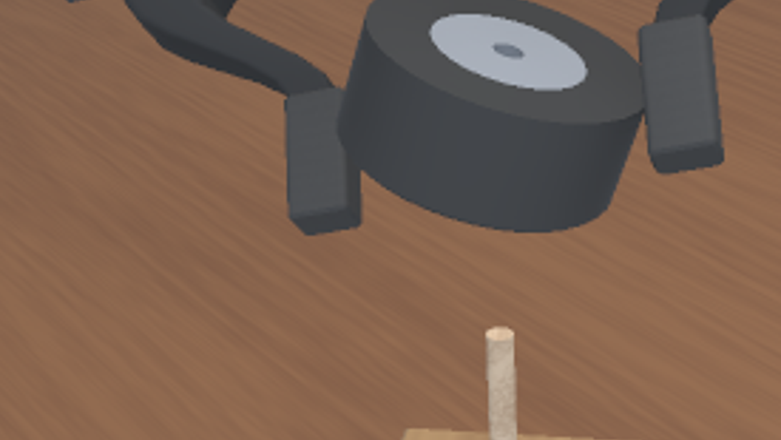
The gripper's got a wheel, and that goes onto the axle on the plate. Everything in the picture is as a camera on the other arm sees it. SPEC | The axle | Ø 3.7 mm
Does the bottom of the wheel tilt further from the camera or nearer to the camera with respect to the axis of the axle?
Further

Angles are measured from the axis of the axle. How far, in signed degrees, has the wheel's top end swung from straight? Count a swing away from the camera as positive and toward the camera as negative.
-3°

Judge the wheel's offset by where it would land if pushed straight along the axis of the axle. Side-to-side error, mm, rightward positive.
-2.9 mm

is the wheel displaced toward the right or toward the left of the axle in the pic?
toward the left

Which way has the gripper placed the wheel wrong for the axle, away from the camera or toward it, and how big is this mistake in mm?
Away from the camera, 13.0 mm.

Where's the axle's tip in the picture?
[500, 333]

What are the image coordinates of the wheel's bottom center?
[472, 160]

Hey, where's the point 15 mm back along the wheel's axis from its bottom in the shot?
[505, 60]

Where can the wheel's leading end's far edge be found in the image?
[473, 100]

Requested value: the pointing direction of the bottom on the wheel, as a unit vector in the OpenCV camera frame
[-0.21, 0.79, 0.57]

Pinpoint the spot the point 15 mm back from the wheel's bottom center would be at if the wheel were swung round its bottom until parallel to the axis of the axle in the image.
[468, 54]

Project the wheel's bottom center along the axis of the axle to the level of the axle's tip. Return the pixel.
[477, 290]

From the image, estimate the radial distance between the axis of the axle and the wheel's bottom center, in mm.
13.3 mm
